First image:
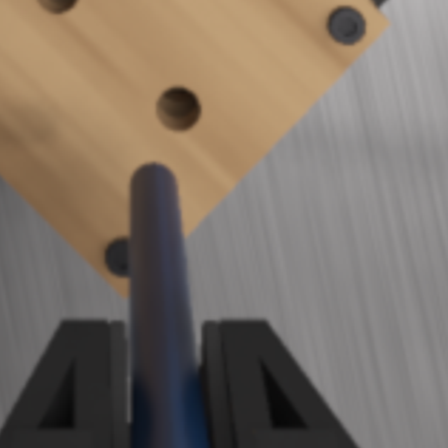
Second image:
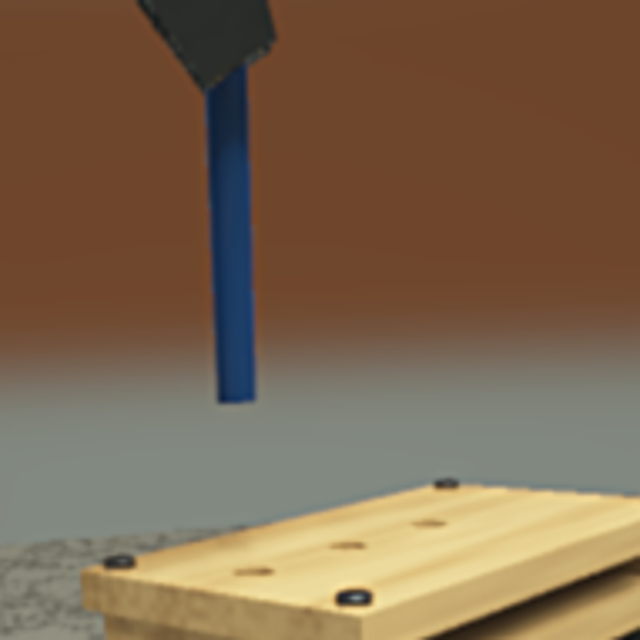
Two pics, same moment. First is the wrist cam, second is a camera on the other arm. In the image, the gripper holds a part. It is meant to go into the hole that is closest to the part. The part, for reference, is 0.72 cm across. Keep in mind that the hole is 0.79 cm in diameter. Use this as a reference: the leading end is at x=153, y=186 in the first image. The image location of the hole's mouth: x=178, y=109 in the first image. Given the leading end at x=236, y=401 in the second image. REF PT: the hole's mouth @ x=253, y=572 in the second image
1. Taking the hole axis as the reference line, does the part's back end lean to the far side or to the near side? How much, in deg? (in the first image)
0.0°
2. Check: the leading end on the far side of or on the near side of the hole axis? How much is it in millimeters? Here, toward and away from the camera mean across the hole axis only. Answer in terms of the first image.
1.9 mm to the far side
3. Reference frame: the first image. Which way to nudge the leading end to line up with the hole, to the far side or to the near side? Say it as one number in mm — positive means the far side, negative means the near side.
-1.9
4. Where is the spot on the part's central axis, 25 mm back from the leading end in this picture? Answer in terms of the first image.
x=158, y=266
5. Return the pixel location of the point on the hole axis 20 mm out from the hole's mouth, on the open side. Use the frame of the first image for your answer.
x=180, y=151
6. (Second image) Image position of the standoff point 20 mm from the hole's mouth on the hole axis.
x=249, y=459
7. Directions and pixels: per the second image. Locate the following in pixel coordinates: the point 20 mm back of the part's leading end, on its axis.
x=232, y=276
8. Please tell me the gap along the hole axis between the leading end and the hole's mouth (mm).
29.4
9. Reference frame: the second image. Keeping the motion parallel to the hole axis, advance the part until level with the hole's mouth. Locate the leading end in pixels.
x=242, y=568
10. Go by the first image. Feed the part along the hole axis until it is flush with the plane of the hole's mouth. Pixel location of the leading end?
x=155, y=119
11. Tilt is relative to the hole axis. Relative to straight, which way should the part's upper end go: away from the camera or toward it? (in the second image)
Its upper end should go away from the camera.
